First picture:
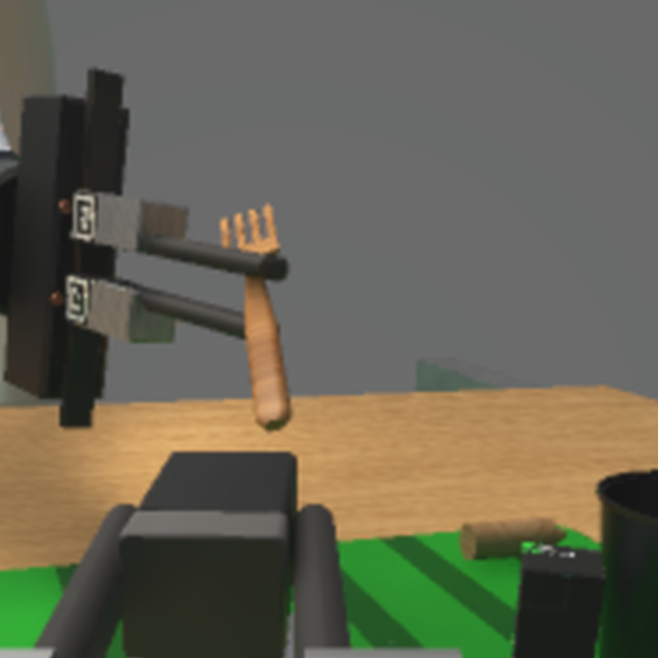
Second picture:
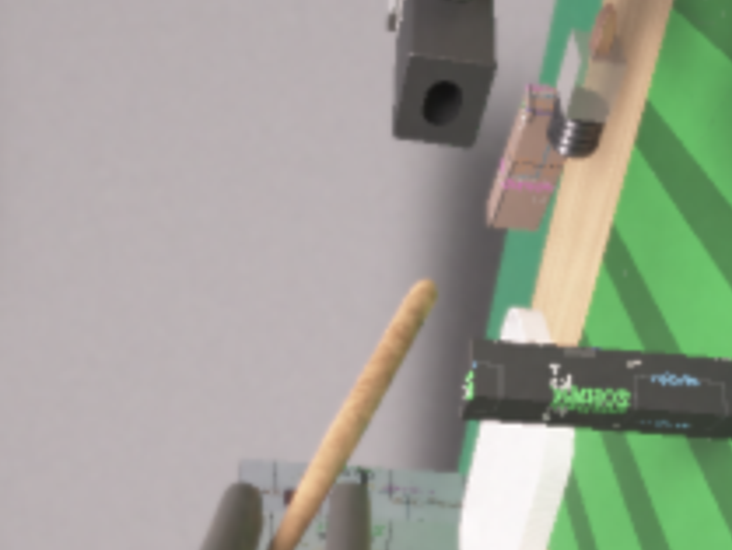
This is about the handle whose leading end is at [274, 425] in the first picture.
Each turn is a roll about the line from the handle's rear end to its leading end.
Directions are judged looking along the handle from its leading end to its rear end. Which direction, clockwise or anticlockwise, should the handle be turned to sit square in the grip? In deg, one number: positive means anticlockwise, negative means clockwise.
-27

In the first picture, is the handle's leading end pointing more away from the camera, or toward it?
toward

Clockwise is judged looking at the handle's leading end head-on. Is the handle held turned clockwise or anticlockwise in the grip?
anticlockwise

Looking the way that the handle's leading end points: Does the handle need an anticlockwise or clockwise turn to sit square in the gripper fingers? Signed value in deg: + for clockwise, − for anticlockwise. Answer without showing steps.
-27

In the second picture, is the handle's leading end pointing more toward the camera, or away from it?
away
